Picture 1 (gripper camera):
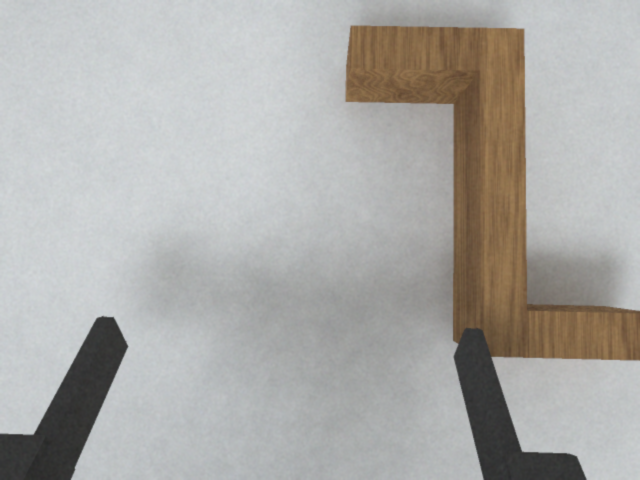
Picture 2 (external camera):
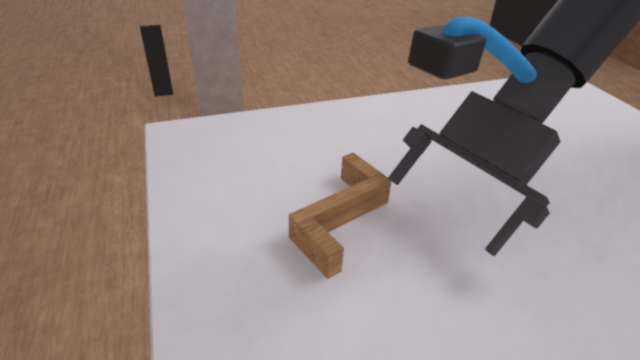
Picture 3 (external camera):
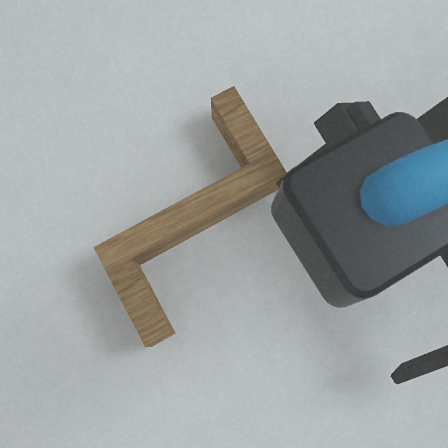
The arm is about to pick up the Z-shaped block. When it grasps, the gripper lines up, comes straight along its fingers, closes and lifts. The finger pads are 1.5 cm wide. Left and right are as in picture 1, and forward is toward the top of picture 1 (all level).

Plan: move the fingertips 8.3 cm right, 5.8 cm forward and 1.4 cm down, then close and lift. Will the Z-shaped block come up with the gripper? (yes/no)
yes

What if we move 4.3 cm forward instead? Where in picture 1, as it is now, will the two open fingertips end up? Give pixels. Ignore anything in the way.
[128, 192] and [454, 202]

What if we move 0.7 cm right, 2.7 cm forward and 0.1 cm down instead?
[149, 244] and [477, 254]
